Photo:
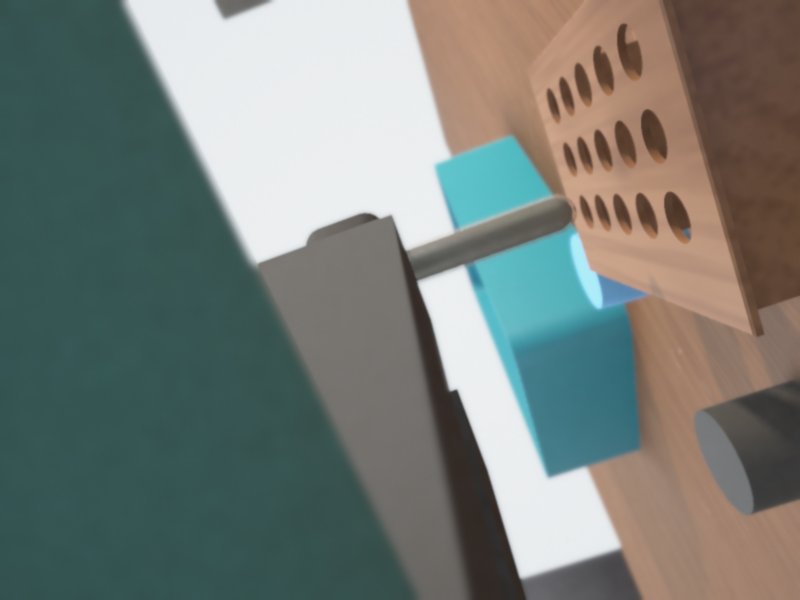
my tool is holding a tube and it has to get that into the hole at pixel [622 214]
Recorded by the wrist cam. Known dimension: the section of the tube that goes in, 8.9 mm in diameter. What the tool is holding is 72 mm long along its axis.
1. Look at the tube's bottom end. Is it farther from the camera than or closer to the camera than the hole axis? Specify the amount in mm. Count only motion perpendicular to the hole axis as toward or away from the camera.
2.0 mm closer
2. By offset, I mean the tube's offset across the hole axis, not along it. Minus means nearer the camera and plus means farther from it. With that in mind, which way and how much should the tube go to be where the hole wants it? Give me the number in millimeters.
+2.0 mm
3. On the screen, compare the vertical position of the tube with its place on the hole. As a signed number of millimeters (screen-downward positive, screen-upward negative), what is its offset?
-5.0 mm
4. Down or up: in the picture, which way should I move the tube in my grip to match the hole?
down
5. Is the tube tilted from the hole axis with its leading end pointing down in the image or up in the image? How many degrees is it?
0°
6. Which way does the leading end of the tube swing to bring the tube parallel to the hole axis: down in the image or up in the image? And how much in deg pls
0°
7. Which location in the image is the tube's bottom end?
(574, 207)
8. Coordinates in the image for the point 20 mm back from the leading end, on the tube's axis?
(490, 237)
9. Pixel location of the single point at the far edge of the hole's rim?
(616, 216)
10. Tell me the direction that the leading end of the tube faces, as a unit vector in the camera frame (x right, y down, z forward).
[0.94, -0.33, -0.07]
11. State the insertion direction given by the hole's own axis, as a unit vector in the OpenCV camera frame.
[0.94, -0.33, -0.07]
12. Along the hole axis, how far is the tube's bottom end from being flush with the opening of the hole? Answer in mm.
10.0 mm
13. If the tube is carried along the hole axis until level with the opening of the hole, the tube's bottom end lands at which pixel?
(617, 192)
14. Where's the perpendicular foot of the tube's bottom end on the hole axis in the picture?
(579, 229)
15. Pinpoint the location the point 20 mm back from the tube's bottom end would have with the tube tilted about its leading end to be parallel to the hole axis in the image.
(490, 237)
